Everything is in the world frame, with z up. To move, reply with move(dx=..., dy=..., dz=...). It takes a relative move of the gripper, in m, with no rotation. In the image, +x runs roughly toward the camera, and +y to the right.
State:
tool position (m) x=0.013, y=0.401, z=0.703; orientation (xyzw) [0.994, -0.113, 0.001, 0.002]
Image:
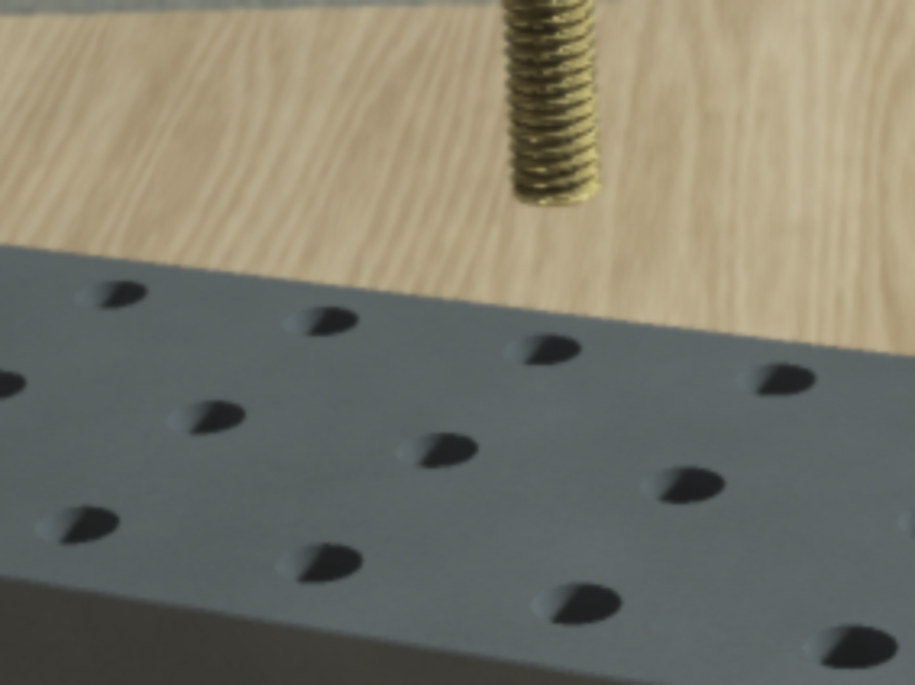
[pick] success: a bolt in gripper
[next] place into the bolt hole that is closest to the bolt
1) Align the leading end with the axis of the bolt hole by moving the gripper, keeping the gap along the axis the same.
move(dx=0.000, dy=0.000, dz=0.000)
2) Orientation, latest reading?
[0.994, -0.113, 0.001, 0.002]
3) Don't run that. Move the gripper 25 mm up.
move(dx=0.000, dy=0.000, dz=0.025)
